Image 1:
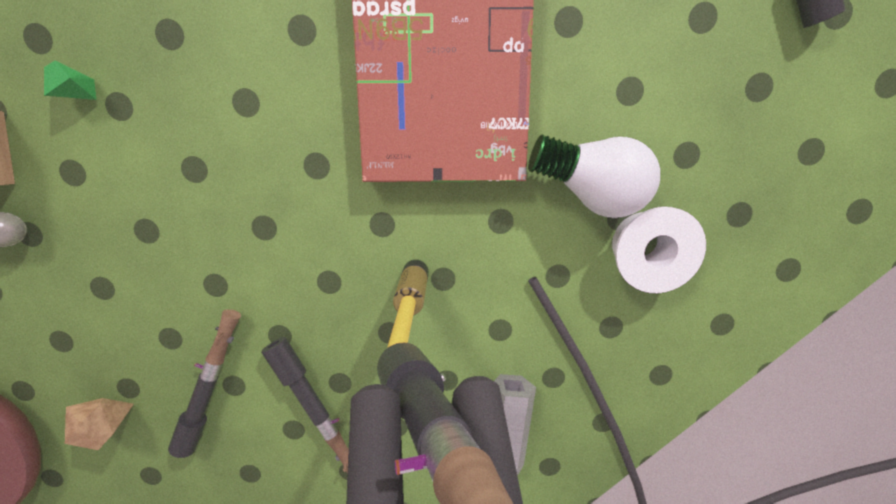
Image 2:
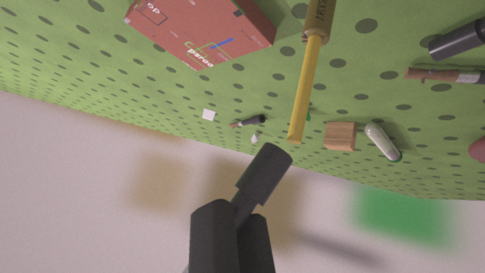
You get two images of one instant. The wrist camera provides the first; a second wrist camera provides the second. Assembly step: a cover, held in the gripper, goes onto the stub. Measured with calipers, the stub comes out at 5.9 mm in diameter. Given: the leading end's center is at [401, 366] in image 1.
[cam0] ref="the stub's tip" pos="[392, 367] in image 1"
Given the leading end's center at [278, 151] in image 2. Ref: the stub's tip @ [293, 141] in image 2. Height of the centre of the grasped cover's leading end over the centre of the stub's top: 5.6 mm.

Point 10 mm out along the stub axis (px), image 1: [387, 387]
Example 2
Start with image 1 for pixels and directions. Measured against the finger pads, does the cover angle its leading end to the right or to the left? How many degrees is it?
Left, 8°
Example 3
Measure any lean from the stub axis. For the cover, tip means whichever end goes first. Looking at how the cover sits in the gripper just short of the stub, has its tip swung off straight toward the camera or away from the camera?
Its tip has swung 19° away from the camera.
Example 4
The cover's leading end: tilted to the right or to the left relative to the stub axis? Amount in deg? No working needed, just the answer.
Left, 10°
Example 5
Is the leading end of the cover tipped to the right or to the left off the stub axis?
Left
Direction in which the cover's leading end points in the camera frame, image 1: [-0.25, 0.02, 0.97]
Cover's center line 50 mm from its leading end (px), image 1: [445, 445]
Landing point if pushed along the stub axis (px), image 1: [403, 356]
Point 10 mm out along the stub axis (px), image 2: [288, 165]
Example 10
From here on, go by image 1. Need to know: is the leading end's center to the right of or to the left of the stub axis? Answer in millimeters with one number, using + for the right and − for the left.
3
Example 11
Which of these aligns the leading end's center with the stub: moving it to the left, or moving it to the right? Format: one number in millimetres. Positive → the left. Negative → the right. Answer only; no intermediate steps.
3
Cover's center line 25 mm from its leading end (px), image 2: [242, 204]
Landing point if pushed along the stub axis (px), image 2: [281, 138]
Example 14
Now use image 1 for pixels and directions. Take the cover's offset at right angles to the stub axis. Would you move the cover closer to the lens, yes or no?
No
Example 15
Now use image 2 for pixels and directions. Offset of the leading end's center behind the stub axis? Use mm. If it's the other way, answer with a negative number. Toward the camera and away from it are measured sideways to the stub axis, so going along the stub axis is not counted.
-1
